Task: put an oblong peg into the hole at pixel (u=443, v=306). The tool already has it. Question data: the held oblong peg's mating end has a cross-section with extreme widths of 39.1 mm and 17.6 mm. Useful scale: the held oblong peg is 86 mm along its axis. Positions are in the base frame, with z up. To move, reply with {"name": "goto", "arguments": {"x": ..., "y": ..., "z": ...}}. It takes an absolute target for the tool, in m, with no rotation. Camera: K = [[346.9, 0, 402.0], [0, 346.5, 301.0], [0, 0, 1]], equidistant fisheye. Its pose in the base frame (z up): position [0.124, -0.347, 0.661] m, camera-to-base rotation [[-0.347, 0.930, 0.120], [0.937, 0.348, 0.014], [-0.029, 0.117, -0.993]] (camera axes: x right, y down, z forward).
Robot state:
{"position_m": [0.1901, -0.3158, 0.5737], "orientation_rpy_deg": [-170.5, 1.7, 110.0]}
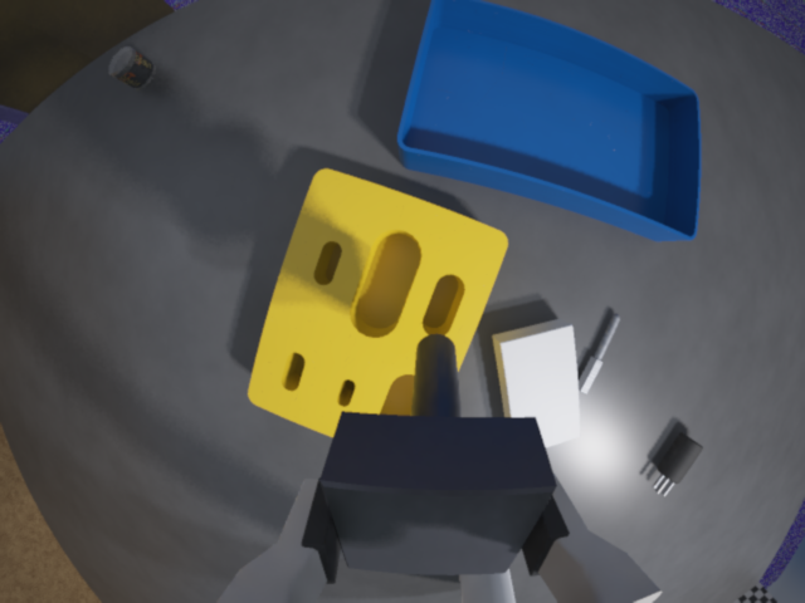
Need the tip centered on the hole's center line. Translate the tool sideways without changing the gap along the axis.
{"name": "goto", "arguments": {"x": 0.1662, "y": -0.3161, "z": 0.5737}}

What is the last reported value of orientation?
[-170.5, 1.7, 110.0]
